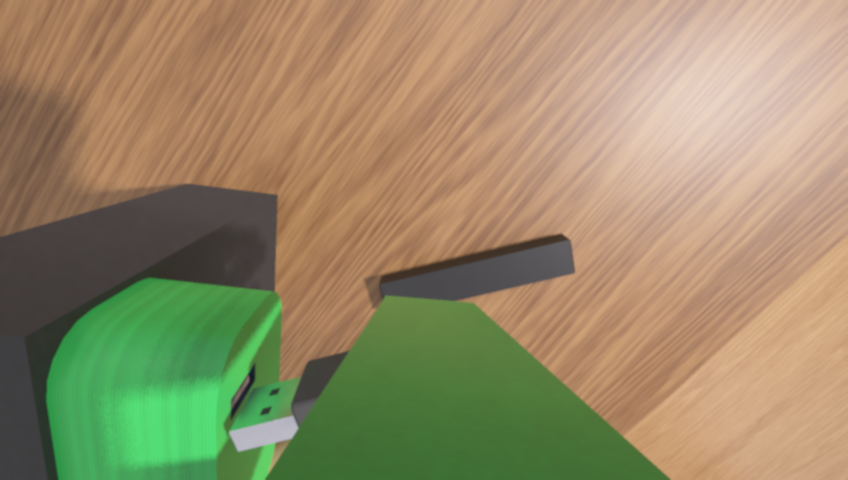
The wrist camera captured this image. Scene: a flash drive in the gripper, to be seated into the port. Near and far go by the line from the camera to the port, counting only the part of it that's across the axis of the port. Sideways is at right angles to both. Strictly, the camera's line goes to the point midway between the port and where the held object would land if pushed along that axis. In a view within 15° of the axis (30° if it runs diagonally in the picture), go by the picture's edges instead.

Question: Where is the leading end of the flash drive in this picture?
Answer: [245, 418]

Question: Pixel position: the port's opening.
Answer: [243, 389]

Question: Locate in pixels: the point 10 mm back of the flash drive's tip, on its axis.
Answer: [296, 405]

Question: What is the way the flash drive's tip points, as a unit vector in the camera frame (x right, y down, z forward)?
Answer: [-0.97, 0.24, 0.01]

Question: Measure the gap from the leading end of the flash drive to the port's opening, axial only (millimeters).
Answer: 2.4 mm

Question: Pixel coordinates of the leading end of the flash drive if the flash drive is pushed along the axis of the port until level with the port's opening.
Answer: [231, 417]

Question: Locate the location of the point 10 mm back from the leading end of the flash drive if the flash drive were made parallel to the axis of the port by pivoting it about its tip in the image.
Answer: [299, 423]

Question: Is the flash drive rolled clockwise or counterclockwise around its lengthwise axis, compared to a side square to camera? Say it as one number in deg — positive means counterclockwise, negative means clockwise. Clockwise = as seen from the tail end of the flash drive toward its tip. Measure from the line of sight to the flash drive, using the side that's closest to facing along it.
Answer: 34.7

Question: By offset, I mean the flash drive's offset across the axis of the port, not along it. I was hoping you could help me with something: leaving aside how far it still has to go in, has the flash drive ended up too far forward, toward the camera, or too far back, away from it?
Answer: forward

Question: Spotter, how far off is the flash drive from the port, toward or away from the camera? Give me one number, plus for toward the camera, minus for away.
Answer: +3.0 mm

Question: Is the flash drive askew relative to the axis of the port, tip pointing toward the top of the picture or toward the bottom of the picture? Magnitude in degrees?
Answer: Down, 17.4°

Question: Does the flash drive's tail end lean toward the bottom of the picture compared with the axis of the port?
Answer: No

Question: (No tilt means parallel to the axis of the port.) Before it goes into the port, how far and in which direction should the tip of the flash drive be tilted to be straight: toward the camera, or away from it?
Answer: 12.8° toward the camera

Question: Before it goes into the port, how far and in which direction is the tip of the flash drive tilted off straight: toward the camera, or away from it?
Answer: 12.8° away from the camera
